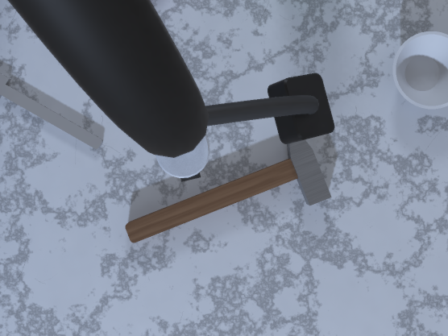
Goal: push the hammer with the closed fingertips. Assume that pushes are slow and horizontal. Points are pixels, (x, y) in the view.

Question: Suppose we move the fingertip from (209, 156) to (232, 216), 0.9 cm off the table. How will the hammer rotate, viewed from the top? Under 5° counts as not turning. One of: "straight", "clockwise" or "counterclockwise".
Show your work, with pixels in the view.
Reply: In the view, it goes mostly down.
The center of mass is at (294, 170).
The push's line passes left of the center of mass.
Pushing down, left of the center of mass, turns it counterclockwise.
Answer: counterclockwise
